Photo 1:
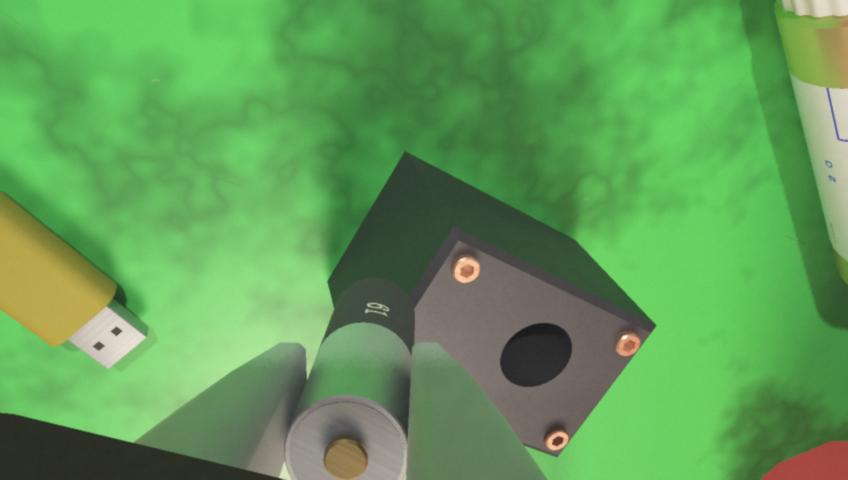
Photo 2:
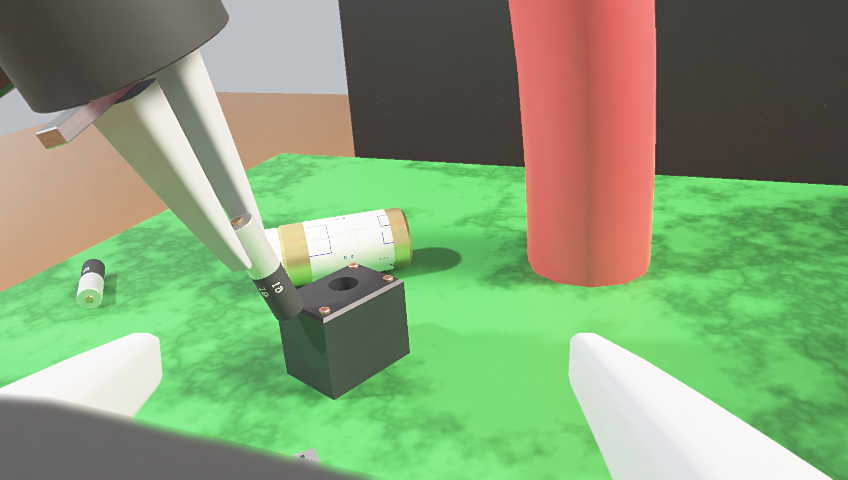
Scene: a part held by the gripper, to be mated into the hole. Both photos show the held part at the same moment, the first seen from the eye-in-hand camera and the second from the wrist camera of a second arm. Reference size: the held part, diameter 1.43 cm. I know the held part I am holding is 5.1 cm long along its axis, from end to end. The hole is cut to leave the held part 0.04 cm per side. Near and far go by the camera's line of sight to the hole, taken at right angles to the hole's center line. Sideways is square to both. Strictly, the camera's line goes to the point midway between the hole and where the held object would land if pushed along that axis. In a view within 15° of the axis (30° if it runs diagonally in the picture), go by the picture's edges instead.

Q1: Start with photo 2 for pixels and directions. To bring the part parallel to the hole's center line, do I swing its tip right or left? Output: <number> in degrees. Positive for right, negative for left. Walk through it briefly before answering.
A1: Tip at [289, 310]
50 mm back along its center line: [237, 222]
If it were straight, that would be at [273, 207]
The difference has a component of 36.9 px left
At about 2.44 px/mm, that's 36.9 / 2.44 = 15.1 mm
Its rear end leans asin(15.1 / 50) = 18° that way, so its tip points right
Answer: -18
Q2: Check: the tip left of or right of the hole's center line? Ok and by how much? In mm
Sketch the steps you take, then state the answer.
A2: Tip at [289, 310], hole at [343, 283]
Gap along the axis ≈ 2.2 mm
Pushed straight in, it lands at [290, 314]
Its miss has a component of 56.5 px left
Scale that way ≈ 2.14 px/mm
Offset = 56.5 / 2.14 = 26.4 mm
Answer: Left, 26.4 mm
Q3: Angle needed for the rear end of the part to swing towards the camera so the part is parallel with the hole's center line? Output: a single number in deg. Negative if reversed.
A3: -7
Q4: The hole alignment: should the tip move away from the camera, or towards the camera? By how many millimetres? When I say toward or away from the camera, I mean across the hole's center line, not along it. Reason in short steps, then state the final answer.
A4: Photo 2: tip at [289, 310], hole at [343, 283]
Photo 1: tip at [374, 315], hole at [536, 355]
Let g be the gap along the axis, d the offset away from photo 2's camera, and s the offset to the right in photo 2
s ≈ -26.4 mm
In photo 2 it looks -8.9 mm out along the axis: 0.9 g + 0.44 d + 0.02 s = -8.9
In photo 1 it looks -20.2 mm across the axis (right is positive): 0.99 d - 0.13 s = -20.2
Solving: g = 2.4 mm, d = -23.9 mm
Answer: Away, 23.9 mm
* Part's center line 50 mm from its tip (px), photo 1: [346, 455]
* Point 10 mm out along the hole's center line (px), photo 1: [555, 385]
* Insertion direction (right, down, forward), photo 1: [-0.23, -0.43, 0.87]
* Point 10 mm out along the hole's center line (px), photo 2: [341, 265]
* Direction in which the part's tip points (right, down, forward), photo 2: [0.33, 0.78, 0.52]
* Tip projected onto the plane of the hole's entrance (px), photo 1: [372, 309]
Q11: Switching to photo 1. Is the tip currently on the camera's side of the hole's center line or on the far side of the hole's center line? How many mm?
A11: Camera's side, 26.7 mm
